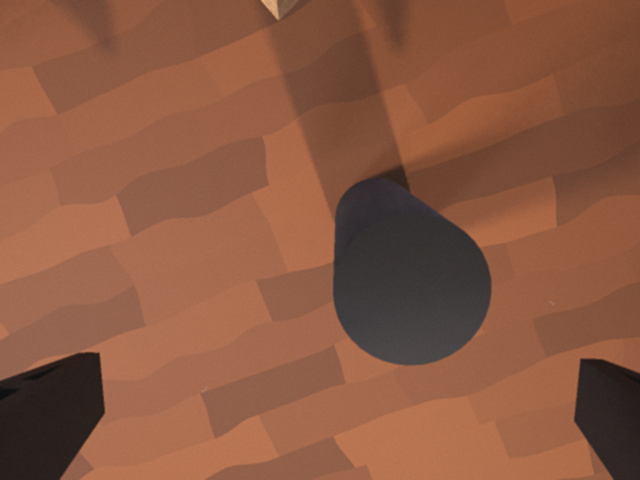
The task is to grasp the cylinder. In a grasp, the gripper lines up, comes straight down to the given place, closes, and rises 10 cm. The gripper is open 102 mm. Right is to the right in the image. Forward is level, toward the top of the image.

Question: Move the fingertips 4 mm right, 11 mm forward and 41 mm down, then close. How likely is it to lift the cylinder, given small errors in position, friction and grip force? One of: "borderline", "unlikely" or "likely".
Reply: likely

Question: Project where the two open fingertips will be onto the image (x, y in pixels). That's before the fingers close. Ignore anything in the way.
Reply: (176, 283) and (530, 286)

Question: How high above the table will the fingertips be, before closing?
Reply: 70 mm

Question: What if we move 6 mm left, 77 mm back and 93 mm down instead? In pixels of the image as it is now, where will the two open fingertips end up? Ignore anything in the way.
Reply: (202, 448) and (442, 452)

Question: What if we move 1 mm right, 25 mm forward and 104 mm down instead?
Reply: (215, 208) and (466, 209)
